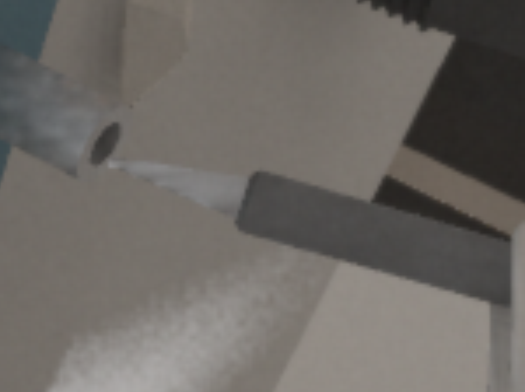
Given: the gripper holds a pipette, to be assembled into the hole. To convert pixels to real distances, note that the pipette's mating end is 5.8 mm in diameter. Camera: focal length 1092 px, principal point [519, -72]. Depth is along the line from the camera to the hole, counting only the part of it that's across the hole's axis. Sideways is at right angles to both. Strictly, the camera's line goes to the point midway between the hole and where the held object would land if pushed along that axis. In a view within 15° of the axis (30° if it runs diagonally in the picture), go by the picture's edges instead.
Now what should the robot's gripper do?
Tilt the pipette's tail end 11° toward the bottom of the picture and 15° nearer to the camera, pivoting on its tip. Shift the pipette 0.0016 m toward the top of the picture and 0.0008 m nearer to the camera. Then guide it straight in.

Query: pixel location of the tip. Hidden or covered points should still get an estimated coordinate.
[109, 160]

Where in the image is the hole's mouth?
[106, 144]

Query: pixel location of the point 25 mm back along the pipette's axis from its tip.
[285, 210]

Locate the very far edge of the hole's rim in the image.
[114, 148]

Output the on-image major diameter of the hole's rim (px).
50

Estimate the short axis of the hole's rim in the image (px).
20

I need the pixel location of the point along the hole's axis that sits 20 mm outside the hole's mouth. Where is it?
[230, 207]

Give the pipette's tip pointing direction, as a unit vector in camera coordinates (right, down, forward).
[-0.94, -0.31, -0.13]

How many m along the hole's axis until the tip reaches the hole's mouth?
0.0013 m

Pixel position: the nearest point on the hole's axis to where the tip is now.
[114, 148]

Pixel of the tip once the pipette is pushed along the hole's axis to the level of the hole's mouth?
[101, 155]

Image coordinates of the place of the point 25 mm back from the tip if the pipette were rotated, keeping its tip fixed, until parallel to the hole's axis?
[265, 240]
